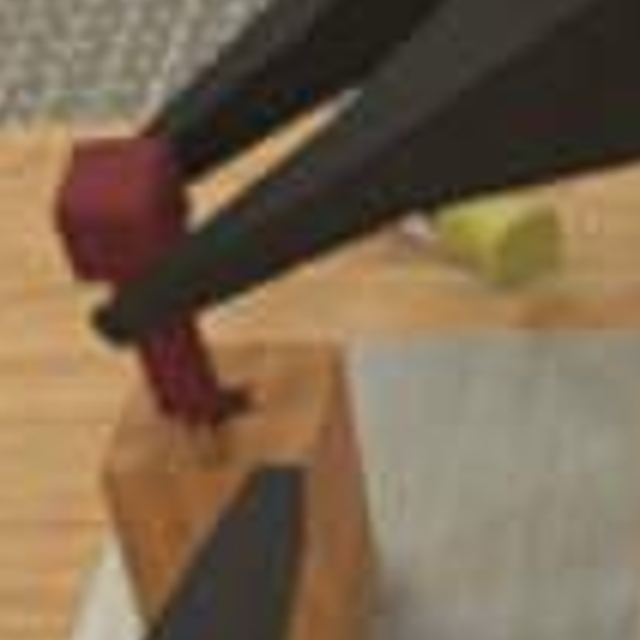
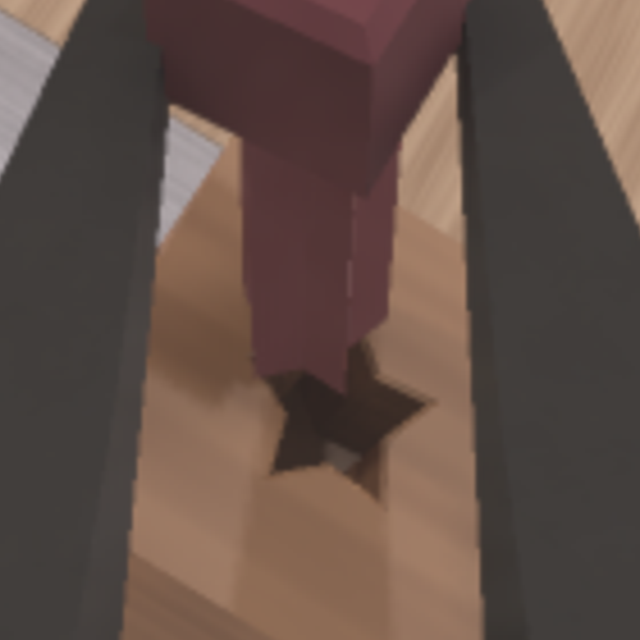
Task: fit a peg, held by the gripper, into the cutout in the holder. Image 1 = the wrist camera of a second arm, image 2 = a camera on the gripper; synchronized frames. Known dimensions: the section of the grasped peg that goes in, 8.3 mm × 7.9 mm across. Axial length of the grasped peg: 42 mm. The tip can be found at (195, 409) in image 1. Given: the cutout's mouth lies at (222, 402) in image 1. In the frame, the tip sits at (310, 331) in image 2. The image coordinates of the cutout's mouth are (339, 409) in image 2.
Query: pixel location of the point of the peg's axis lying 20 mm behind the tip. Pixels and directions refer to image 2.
(314, 156)
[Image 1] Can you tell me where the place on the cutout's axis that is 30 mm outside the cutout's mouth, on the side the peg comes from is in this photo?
(180, 190)
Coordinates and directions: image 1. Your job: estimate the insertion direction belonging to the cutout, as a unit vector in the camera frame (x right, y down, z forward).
[0.03, 0.82, 0.57]
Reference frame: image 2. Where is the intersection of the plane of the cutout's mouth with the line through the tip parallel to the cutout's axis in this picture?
(302, 340)
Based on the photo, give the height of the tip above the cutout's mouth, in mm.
1.7 mm
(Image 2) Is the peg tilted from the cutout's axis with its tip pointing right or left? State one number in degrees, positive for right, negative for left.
15
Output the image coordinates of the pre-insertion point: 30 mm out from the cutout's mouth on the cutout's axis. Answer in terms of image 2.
(523, 233)
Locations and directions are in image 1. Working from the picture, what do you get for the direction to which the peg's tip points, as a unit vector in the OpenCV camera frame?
[0.03, 0.62, 0.79]
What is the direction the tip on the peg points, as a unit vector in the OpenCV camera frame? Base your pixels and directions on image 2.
[-0.04, 0.61, 0.79]
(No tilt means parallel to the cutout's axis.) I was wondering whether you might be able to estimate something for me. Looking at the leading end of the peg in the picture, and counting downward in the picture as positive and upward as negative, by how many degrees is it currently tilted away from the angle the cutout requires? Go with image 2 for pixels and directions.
+7°
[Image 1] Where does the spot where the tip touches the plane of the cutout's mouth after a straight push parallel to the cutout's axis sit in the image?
(198, 421)
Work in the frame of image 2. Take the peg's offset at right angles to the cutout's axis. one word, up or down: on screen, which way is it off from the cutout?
up
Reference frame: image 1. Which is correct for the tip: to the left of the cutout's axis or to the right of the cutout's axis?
left
